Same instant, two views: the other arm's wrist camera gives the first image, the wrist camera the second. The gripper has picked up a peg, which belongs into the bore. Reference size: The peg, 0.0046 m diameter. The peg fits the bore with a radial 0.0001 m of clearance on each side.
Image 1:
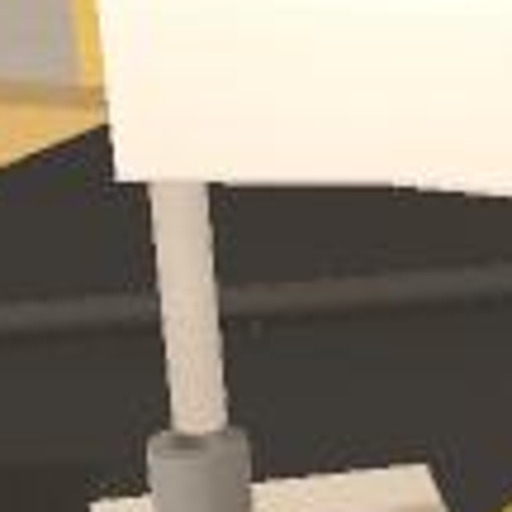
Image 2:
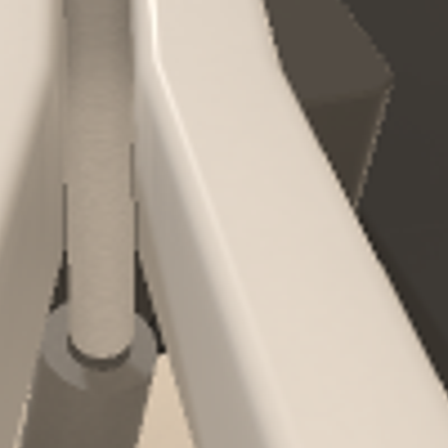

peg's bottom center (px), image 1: [200, 423]
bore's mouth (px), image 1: [196, 441]
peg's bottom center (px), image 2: [101, 334]
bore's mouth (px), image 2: [98, 344]
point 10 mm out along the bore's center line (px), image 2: [119, 246]
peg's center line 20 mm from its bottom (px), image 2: [98, 133]
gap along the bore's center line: 1.6 mm
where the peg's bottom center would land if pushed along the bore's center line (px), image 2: [98, 349]
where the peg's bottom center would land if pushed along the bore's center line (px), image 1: [202, 440]
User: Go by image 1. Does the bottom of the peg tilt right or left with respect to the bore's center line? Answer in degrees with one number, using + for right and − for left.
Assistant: -0.7
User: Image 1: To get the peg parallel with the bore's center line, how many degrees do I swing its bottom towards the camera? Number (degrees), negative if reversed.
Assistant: 9.2
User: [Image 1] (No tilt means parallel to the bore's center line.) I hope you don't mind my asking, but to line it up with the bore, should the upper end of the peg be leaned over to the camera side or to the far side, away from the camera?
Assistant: Far side
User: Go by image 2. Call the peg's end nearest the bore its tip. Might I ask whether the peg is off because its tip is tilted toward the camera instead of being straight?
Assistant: No
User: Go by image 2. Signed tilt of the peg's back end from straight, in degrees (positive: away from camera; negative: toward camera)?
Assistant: -3.4°
